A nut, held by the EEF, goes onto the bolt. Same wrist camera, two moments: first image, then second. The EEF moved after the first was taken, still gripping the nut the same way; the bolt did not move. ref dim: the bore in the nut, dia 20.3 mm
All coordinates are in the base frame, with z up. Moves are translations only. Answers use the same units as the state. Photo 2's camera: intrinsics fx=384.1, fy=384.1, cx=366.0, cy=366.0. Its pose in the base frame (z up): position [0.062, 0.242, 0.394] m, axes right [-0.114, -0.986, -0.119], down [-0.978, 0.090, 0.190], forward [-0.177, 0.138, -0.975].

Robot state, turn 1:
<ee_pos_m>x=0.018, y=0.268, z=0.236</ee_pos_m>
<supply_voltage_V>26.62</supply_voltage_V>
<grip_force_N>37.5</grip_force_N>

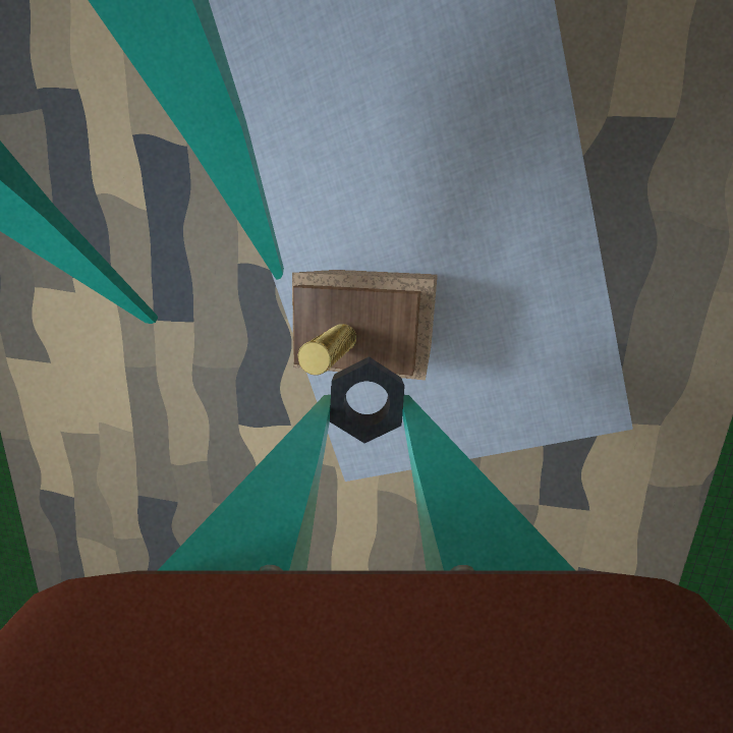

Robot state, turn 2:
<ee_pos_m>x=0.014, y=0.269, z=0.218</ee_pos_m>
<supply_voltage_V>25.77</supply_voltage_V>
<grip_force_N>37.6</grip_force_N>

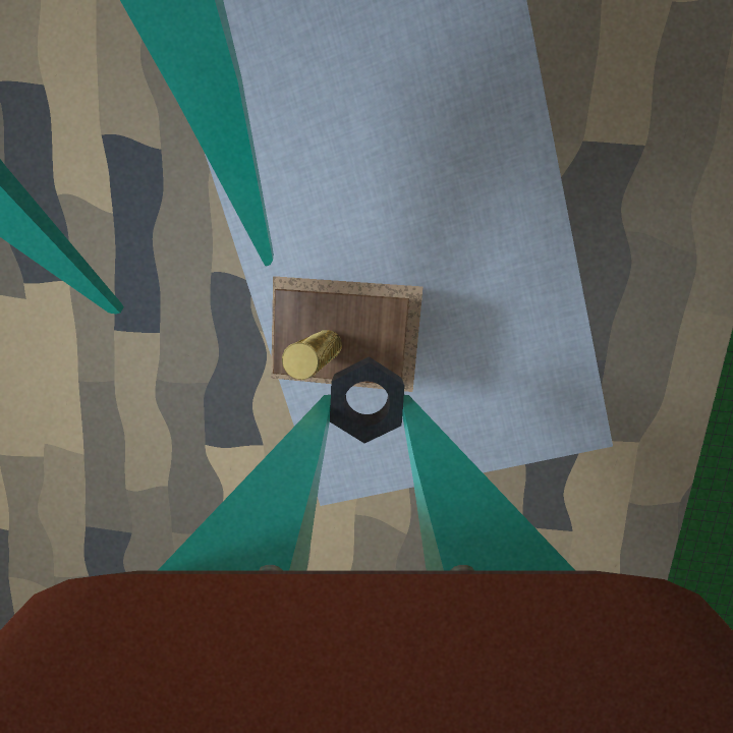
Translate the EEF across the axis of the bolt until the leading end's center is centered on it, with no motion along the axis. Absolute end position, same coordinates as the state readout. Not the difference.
x=0.032, y=0.302, z=0.218

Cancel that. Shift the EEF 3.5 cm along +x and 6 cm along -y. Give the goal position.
x=0.049, y=0.209, z=0.218
